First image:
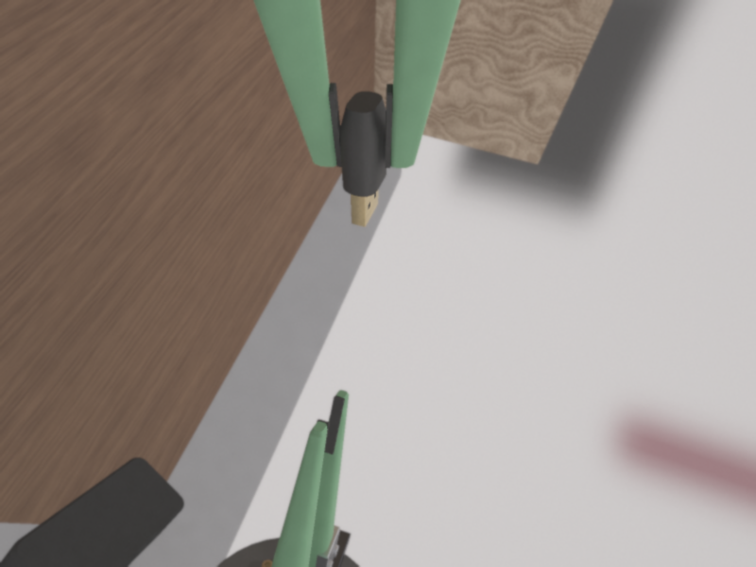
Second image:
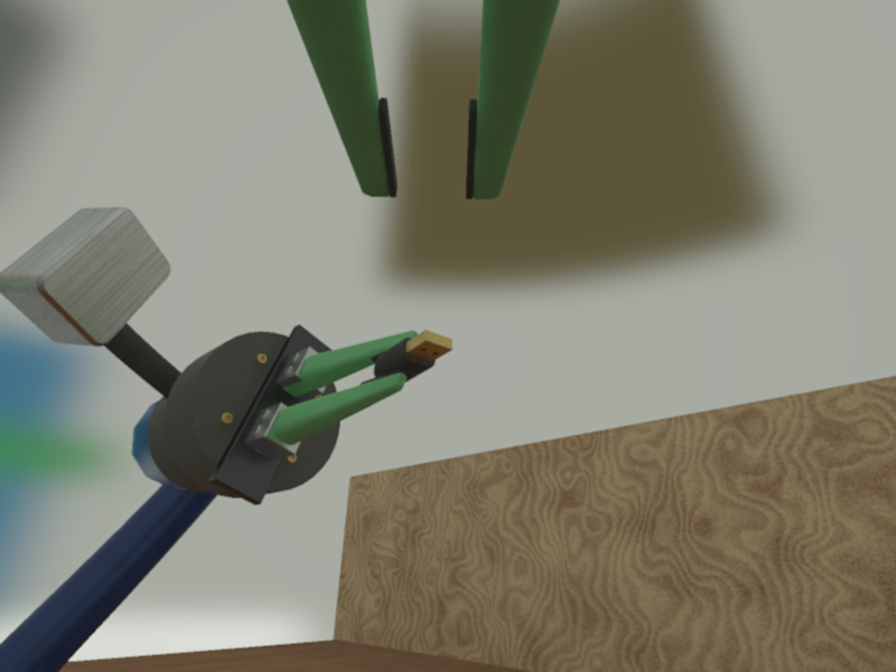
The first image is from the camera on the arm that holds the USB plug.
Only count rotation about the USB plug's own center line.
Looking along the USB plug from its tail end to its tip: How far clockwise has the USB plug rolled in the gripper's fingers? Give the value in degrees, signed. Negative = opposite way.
17.5
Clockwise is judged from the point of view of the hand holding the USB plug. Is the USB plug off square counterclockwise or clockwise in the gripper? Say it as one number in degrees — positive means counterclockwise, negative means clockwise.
-17.5
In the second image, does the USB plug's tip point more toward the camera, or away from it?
toward
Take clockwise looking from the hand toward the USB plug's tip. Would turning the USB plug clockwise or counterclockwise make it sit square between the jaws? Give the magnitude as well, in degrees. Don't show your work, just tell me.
counterclockwise, 17.5°
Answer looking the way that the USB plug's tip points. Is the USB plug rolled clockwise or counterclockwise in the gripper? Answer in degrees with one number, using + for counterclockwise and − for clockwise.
-17.5
